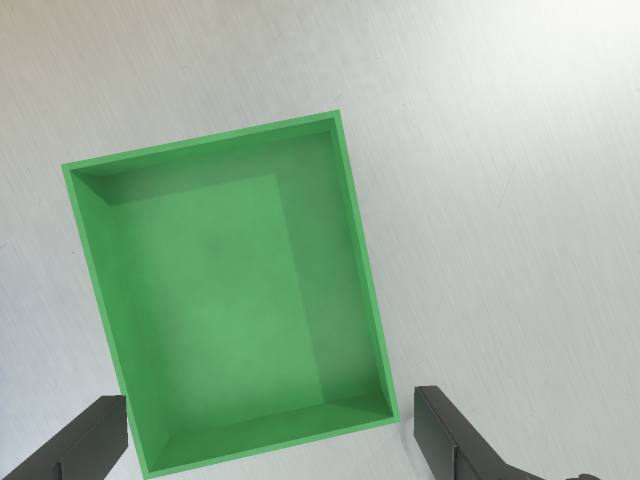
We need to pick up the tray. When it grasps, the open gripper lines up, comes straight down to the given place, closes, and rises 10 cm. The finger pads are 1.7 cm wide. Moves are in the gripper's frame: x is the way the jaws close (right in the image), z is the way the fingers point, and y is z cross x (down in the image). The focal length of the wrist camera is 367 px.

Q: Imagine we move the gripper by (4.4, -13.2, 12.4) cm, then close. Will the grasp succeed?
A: No

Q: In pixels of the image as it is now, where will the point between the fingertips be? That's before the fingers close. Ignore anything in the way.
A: (352, 111)

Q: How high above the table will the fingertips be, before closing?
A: 1.9 cm
